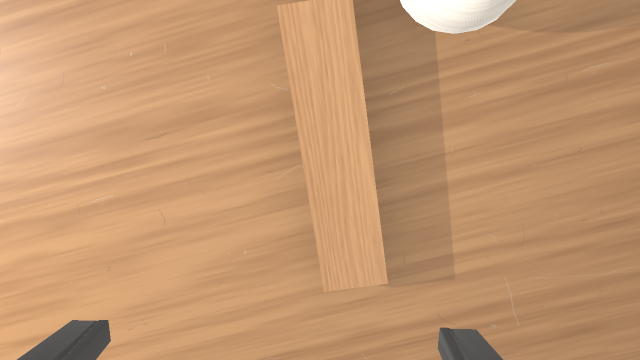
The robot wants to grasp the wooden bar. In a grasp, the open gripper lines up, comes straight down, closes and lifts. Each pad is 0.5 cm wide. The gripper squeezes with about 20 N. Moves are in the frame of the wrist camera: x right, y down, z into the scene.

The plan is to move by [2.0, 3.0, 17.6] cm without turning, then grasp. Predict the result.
It slips out as the fingers close.

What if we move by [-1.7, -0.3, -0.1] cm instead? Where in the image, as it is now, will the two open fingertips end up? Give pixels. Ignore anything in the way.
[32, 317] and [361, 325]

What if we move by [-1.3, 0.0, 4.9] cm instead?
[143, 278] and [358, 283]

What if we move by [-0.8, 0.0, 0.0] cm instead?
[73, 329] and [400, 337]

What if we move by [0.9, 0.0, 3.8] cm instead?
[199, 286] and [431, 291]
